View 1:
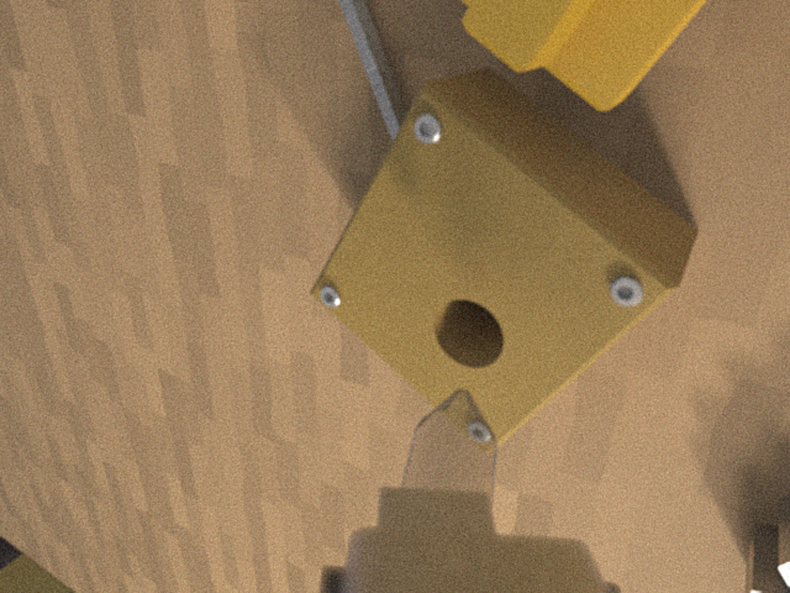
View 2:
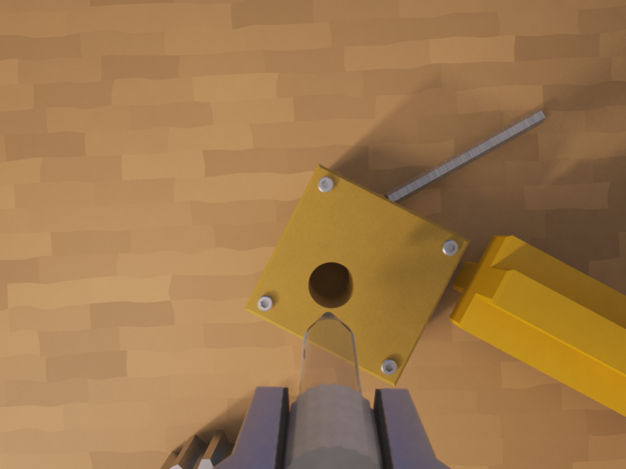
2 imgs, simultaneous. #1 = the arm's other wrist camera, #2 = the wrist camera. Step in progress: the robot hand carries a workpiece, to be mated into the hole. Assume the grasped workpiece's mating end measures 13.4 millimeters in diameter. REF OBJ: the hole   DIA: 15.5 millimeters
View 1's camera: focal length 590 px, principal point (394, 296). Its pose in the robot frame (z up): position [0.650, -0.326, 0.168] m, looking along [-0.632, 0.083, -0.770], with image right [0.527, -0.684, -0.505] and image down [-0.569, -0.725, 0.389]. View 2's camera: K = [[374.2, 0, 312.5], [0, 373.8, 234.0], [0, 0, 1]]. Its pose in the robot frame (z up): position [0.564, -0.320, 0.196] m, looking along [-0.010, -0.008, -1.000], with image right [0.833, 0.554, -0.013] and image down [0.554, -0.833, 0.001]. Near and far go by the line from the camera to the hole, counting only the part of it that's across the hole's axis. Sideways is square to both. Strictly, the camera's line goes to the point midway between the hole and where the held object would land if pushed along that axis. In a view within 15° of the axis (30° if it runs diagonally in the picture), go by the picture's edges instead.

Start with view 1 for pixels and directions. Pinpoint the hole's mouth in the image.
(467, 334)

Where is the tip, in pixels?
(462, 396)

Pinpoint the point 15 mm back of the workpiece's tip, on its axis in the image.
(452, 456)

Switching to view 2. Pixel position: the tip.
(328, 316)

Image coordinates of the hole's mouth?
(331, 285)

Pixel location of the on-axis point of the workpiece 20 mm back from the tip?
(329, 361)

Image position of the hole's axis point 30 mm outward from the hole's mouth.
(335, 301)

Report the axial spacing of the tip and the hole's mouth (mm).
17

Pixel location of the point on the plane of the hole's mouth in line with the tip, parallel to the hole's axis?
(326, 305)

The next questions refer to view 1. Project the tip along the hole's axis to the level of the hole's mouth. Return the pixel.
(498, 351)

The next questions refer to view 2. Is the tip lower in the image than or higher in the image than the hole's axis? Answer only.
Lower

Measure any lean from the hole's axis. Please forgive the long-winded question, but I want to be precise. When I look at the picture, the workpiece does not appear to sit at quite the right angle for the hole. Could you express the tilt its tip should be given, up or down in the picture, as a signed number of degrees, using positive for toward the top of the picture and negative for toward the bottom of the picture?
-19°

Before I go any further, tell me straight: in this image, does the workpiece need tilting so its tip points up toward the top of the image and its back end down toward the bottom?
No

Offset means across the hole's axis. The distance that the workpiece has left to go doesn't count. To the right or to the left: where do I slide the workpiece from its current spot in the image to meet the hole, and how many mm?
To the right, 2 mm

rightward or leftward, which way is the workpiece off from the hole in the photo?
leftward
